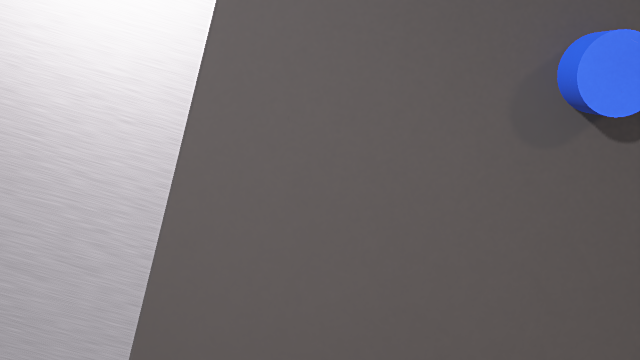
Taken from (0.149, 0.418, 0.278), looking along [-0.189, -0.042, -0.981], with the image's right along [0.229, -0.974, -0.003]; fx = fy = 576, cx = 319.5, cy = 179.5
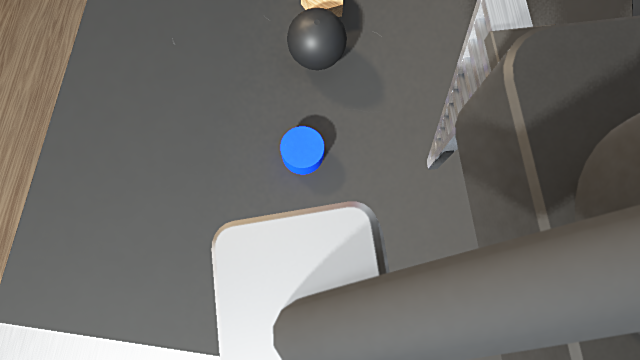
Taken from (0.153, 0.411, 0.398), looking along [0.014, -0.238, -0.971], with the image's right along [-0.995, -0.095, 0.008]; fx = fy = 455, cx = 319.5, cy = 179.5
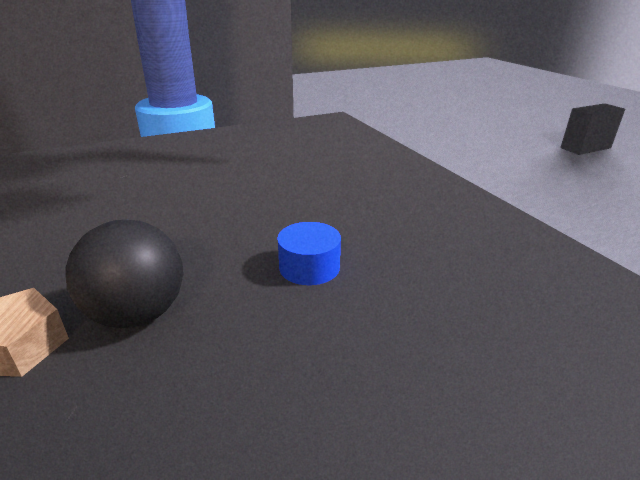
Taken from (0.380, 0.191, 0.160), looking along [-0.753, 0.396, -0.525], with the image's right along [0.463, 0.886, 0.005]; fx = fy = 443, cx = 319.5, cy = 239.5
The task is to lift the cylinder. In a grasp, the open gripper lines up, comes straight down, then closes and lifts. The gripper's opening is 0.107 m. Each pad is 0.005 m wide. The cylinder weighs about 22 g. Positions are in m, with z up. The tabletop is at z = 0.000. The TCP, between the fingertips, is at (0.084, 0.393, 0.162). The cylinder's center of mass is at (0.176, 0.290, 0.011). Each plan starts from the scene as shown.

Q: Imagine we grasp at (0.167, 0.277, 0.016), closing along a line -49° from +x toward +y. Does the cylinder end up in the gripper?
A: No

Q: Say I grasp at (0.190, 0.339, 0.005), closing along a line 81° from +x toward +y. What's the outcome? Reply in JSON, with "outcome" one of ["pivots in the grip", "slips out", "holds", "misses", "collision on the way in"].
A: {"outcome": "collision on the way in"}

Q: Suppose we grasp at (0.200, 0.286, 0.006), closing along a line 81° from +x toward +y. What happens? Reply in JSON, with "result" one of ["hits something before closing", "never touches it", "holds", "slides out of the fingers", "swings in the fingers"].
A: {"result": "never touches it"}

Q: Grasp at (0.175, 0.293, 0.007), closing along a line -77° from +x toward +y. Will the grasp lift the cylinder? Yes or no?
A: Yes

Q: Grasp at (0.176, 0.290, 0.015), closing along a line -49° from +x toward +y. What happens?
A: It's held firmly, and lifts cleanly.

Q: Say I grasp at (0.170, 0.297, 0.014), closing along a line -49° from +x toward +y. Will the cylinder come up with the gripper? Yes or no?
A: Yes

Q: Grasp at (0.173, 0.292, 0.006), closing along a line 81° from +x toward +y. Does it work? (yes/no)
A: yes

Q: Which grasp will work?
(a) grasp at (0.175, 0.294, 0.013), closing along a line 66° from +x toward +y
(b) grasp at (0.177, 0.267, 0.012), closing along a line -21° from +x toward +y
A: (a)
